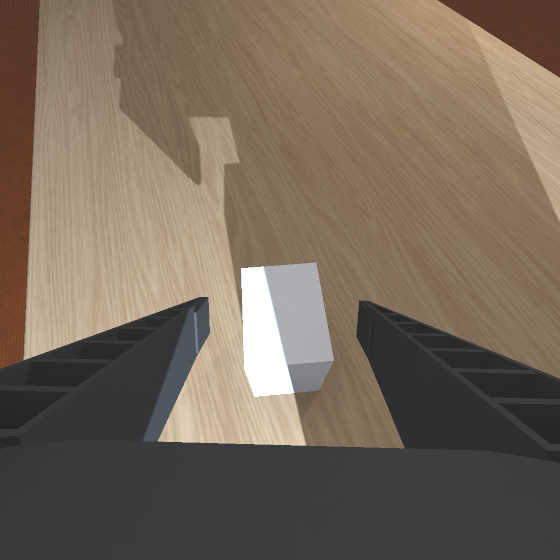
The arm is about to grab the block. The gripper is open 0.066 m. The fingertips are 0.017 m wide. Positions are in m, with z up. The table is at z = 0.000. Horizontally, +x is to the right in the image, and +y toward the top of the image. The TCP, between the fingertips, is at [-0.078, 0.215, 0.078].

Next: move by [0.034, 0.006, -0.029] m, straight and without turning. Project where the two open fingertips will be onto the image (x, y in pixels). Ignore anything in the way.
[284, 328] and [408, 331]

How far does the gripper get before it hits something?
About 0.019 m
